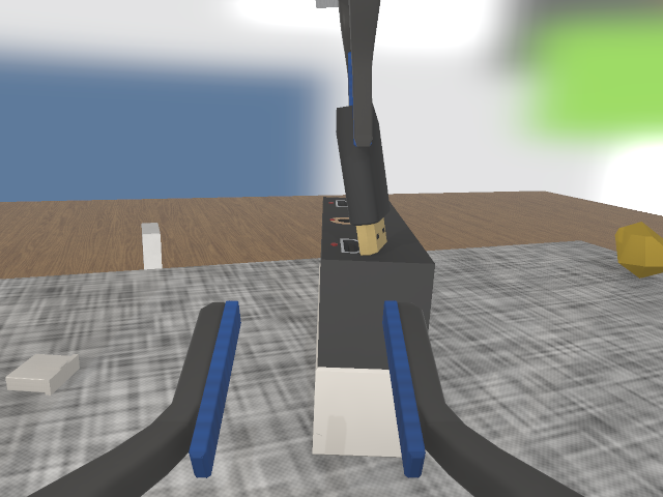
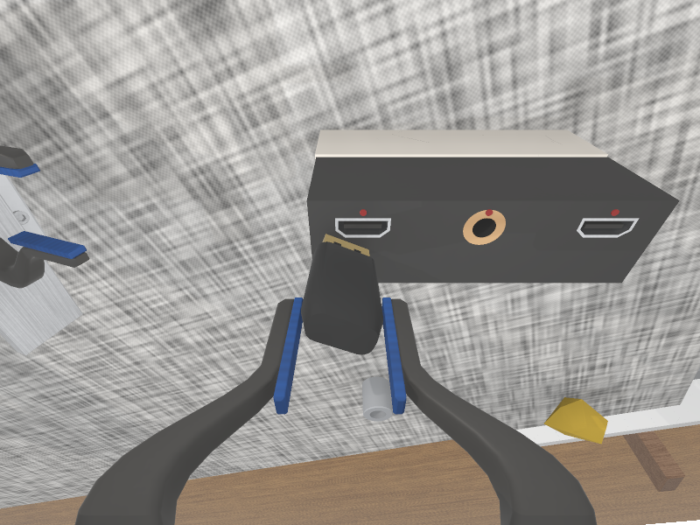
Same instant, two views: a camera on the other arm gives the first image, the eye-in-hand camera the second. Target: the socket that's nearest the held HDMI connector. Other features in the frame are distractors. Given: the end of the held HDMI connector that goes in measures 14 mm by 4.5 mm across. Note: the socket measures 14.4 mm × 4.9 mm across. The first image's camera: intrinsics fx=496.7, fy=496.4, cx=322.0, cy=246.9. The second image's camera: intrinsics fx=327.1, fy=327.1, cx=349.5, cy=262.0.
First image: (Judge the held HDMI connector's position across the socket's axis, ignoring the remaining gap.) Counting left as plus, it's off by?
-6.9 mm

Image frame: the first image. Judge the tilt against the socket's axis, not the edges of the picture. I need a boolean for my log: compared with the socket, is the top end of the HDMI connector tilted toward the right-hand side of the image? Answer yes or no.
no

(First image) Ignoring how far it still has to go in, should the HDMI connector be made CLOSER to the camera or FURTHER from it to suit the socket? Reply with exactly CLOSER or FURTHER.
FURTHER
